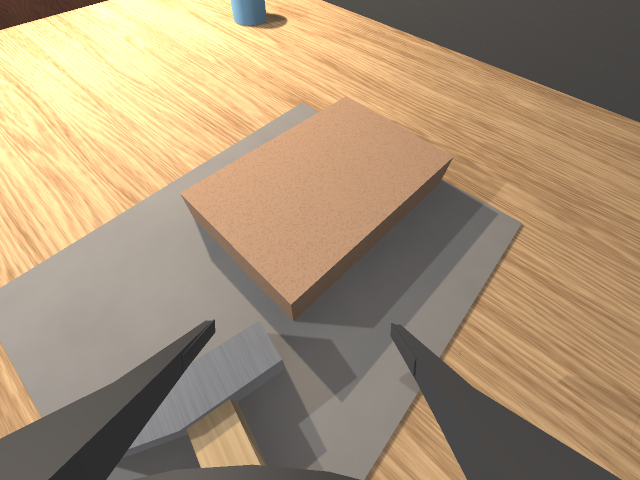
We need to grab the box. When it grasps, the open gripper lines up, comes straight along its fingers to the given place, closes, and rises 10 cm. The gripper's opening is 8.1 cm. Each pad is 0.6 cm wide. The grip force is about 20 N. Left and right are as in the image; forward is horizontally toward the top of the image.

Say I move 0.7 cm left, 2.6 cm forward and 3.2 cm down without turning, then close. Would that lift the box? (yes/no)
no
